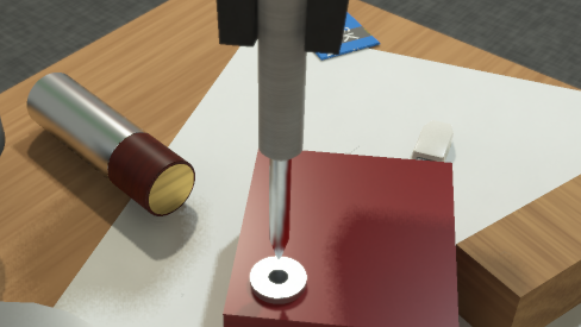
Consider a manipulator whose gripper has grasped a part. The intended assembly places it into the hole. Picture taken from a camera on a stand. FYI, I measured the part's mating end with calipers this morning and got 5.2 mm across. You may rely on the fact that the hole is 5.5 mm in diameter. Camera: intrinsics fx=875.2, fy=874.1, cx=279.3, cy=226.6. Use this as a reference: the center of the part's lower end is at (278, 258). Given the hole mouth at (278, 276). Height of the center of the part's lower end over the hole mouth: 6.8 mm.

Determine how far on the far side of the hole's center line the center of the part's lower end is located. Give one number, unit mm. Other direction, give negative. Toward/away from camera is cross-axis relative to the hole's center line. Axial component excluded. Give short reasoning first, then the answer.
Leading end at (278, 258), hole at (278, 276)
Gap along the axis ≈ 6.8 mm
Pushed straight in, it lands at (278, 276)
Its miss has a component of 0.2 px towards the camera
Scale that way ≈ 2.8 px/mm
Offset = 0.2 / 2.8 = 0.1 mm
Answer: -0.1
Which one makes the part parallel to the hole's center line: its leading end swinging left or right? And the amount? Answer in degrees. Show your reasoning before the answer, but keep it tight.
Leading end at (278, 258)
50 mm back along its center line: (281, 99)
If it were straight, that would be at (281, 99)
The difference has a component of 0.2 px right
At about 4.6 px/mm, that's 0.2 / 4.6 = 0.0 mm
Its top leans asin(0.0 / 50) = 0° that way
Answer: 0°
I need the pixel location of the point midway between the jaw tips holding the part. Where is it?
(281, 42)
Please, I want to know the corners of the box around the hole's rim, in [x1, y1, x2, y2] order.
[267, 269, 288, 284]
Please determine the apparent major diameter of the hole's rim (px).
21
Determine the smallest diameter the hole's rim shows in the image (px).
15
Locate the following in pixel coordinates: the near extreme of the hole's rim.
(278, 284)
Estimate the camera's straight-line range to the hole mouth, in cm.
23.0 cm
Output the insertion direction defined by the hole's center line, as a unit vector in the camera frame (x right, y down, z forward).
[-0.01, 0.72, 0.70]
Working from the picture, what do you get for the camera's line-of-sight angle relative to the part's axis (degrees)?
44
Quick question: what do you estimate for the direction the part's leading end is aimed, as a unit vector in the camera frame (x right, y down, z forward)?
[-0.01, 0.72, 0.69]
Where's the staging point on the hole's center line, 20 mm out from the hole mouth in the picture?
(279, 221)
